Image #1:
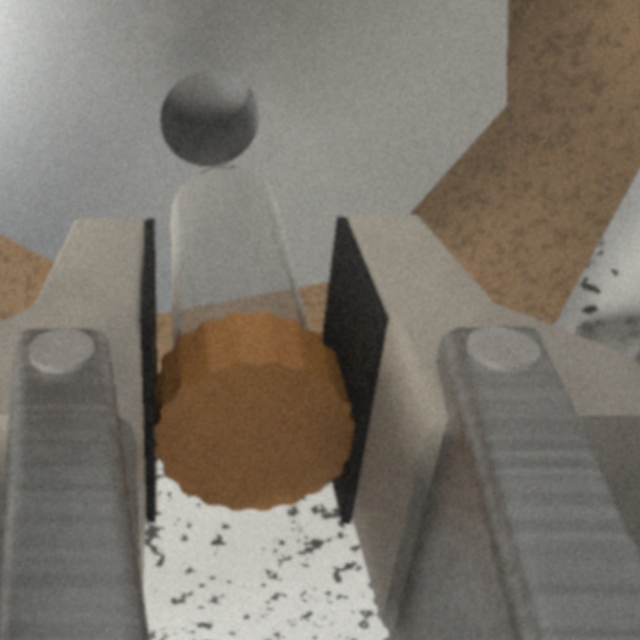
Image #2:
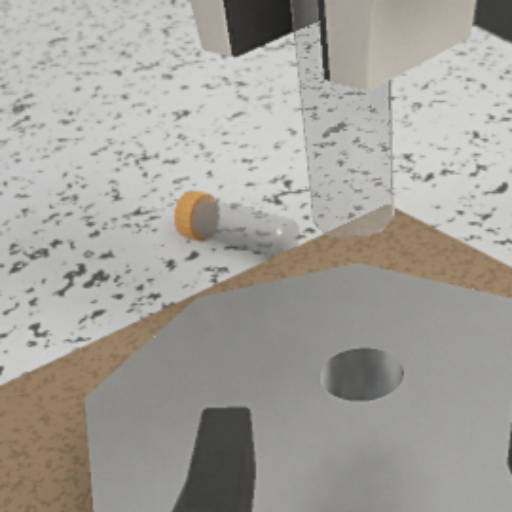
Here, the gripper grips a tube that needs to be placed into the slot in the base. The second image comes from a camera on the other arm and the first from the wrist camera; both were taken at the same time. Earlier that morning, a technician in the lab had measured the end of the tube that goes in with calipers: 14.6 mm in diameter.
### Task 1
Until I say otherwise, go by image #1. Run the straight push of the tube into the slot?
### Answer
Yes. It's lined up and straight, so push it straight in.

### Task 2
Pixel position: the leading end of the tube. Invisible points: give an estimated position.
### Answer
x=223, y=211

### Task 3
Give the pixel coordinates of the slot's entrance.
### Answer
x=209, y=119

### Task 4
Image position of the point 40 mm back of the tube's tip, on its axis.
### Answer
x=247, y=392

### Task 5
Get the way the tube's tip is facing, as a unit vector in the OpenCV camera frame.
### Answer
[0.04, -0.57, 0.82]

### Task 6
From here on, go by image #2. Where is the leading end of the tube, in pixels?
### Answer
x=353, y=219

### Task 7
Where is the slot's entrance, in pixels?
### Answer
x=361, y=373

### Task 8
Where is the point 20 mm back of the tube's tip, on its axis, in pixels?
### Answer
x=346, y=106

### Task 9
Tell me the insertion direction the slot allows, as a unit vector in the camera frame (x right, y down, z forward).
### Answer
[0.08, 0.71, 0.70]

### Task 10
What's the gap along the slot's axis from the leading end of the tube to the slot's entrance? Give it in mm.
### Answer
34.7 mm

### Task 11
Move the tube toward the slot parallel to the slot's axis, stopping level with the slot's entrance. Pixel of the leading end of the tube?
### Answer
x=362, y=370

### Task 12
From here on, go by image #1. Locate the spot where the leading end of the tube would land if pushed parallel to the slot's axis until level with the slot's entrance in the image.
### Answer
x=212, y=124

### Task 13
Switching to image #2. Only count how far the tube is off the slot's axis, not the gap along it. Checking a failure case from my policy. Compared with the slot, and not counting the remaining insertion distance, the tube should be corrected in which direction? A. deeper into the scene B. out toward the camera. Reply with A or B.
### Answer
B

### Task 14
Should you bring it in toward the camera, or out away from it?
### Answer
In toward the camera
